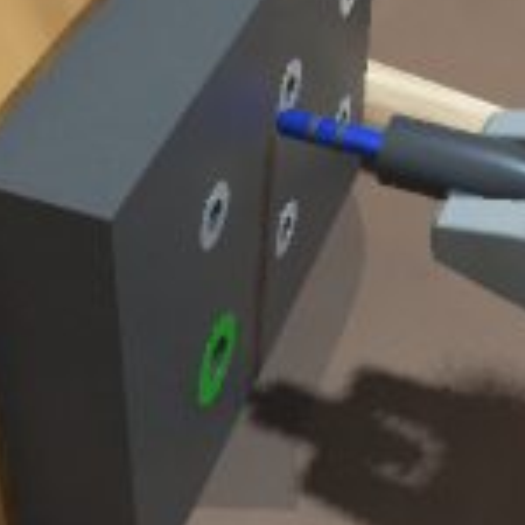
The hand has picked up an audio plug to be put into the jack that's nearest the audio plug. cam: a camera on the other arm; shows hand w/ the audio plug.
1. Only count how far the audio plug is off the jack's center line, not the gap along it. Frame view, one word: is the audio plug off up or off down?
down
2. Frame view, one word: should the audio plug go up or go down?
up
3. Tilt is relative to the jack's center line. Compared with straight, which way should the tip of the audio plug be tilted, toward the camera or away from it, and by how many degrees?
Toward the camera, 5.5°
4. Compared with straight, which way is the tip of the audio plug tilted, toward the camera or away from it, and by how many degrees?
Away from the camera, 5.5°
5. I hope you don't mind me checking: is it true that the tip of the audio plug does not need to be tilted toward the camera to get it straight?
No
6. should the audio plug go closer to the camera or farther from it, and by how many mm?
farther from the camera, 4.8 mm
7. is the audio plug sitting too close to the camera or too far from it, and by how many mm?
too close to the camera, 4.8 mm
